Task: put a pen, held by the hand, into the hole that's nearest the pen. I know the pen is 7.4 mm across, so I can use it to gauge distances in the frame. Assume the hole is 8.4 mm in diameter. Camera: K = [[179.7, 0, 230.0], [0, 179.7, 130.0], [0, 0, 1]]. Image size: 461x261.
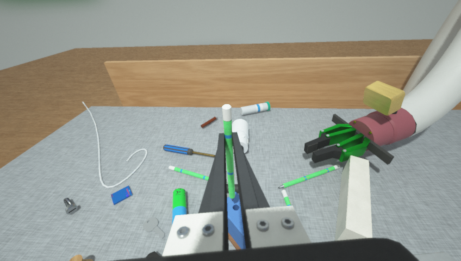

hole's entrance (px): (235, 207)
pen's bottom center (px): (232, 200)
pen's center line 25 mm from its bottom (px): (231, 188)
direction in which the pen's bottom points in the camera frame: [0.04, 0.80, 0.59]
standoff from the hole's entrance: 15.4 mm
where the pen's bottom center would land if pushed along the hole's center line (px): (232, 207)
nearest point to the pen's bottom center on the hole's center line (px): (235, 200)
